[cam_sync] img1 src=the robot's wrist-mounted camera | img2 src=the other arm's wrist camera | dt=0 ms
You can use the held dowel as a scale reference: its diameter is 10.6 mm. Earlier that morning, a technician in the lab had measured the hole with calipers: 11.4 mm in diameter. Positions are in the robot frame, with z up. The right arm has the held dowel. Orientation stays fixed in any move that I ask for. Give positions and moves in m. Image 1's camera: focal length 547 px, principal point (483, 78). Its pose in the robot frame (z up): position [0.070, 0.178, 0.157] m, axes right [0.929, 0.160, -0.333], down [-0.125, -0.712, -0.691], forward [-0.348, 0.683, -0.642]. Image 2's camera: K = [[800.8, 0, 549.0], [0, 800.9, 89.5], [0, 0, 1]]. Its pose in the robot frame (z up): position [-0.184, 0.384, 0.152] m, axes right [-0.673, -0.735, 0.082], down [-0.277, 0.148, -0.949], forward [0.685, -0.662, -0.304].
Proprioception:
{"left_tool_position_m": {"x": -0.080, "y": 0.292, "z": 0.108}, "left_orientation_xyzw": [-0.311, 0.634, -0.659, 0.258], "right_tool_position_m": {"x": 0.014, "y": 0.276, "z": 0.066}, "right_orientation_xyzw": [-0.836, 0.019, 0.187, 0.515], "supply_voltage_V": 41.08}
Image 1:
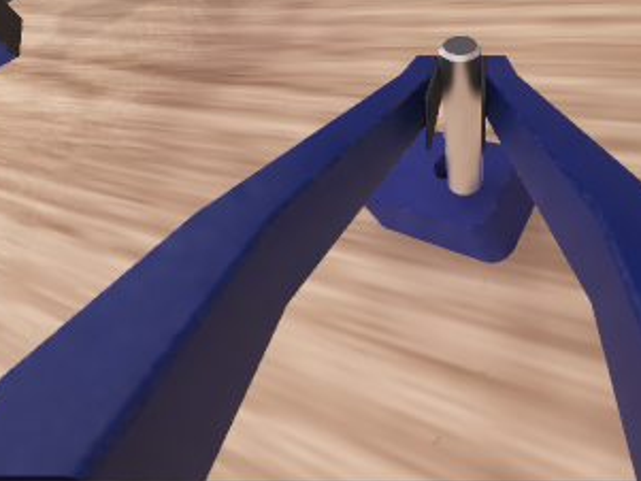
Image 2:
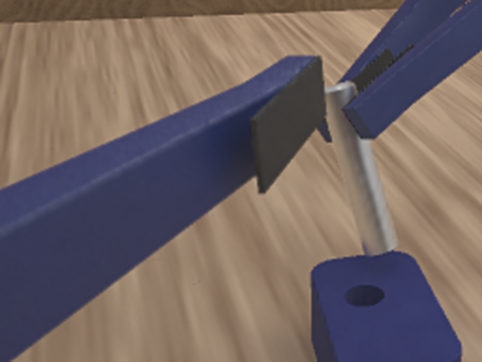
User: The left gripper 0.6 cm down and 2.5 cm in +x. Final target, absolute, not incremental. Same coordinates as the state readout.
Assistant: {"x": -0.055, "y": 0.292, "z": 0.102}
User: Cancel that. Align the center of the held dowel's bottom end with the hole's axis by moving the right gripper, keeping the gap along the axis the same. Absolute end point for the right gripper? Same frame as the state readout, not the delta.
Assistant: {"x": 0.004, "y": 0.288, "z": 0.066}
